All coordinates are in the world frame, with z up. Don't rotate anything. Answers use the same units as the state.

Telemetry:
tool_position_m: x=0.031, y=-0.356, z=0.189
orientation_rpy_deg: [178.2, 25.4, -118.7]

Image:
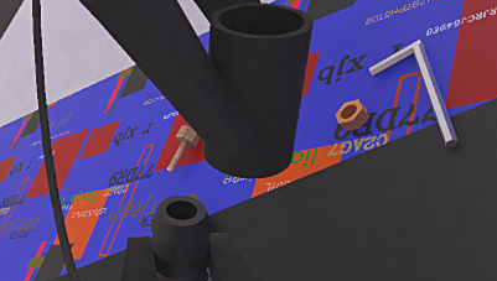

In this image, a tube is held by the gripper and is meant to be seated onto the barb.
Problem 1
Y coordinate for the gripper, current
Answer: -0.356
